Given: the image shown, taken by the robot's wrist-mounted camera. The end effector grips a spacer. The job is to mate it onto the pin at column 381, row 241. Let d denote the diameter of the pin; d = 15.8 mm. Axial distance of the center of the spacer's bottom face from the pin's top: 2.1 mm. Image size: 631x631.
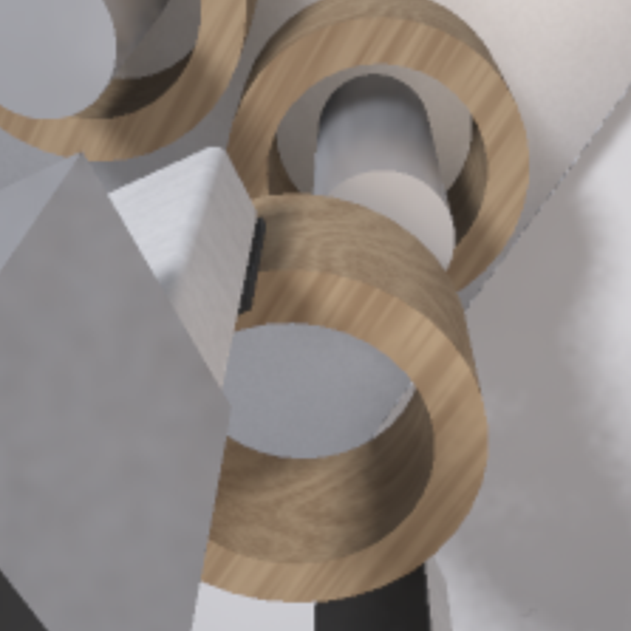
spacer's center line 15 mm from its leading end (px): (295, 423)
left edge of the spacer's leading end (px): (132, 353)
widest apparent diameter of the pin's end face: 145 px
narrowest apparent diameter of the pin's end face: 136 px
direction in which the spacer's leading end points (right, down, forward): [0.00, -0.53, 0.85]
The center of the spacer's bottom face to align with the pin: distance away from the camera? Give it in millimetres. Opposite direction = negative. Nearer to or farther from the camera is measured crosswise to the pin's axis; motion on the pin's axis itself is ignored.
-13.0
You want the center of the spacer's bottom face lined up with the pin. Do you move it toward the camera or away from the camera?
toward
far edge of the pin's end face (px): (379, 307)
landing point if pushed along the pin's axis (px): (301, 347)
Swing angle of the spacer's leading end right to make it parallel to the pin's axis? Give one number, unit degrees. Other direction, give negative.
0
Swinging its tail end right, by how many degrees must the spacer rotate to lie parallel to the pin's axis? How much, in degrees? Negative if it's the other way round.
0
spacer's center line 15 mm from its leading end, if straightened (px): (295, 423)
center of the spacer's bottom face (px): (300, 355)
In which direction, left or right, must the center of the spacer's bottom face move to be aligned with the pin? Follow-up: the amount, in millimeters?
right, 8.9 mm
